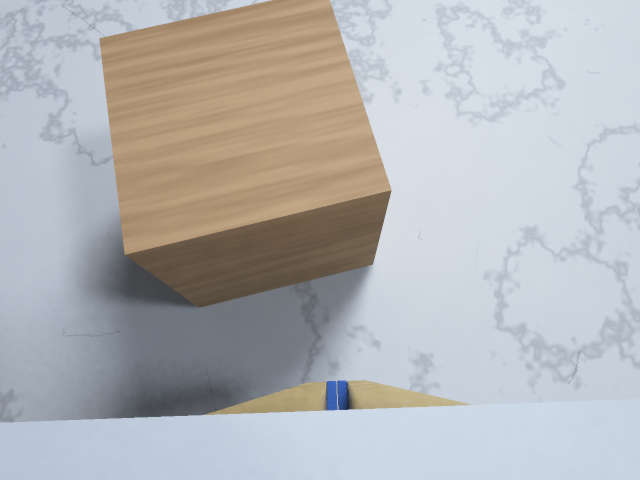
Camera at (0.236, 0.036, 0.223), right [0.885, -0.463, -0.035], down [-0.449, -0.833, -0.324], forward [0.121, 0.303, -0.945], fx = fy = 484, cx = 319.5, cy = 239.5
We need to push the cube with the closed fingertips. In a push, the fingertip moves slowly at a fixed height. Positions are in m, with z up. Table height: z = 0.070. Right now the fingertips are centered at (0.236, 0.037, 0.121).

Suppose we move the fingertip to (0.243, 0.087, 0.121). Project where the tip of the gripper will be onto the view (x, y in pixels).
(261, 184)

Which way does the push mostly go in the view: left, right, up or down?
up

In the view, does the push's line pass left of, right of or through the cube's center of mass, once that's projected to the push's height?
Through it

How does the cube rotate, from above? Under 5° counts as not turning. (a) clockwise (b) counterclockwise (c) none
c
